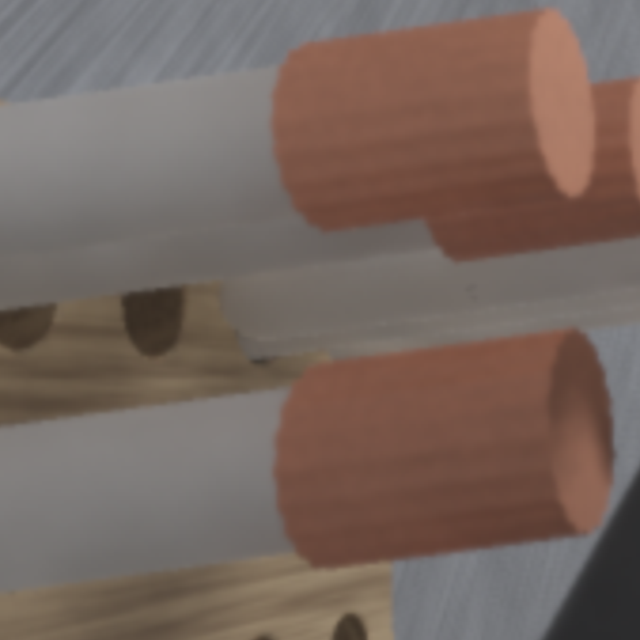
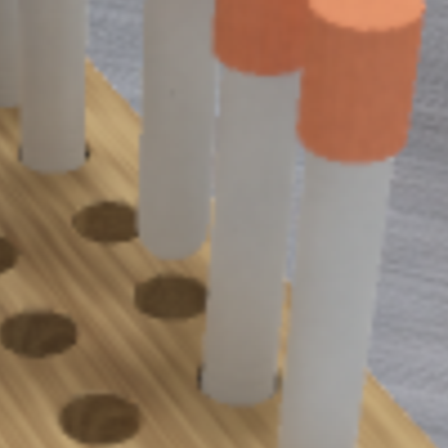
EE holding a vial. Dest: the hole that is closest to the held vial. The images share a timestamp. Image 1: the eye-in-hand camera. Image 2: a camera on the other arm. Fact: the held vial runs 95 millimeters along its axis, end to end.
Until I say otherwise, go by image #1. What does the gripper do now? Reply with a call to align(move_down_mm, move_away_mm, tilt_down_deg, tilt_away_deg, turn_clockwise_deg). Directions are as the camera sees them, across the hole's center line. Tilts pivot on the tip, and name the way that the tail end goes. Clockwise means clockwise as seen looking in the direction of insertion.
align(-0.4, -0.2, 0, 0, 0)
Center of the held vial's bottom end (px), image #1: [226, 298]
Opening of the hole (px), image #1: [156, 304]
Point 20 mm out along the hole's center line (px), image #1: [386, 272]
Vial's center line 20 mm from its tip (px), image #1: [456, 266]
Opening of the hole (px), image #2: [171, 295]
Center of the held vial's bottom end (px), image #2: [171, 254]
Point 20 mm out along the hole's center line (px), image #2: [178, 143]
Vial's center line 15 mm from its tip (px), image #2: [177, 137]
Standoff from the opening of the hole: 6 mm
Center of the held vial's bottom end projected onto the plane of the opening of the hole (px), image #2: [169, 297]
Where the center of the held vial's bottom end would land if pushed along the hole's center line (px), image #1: [158, 308]
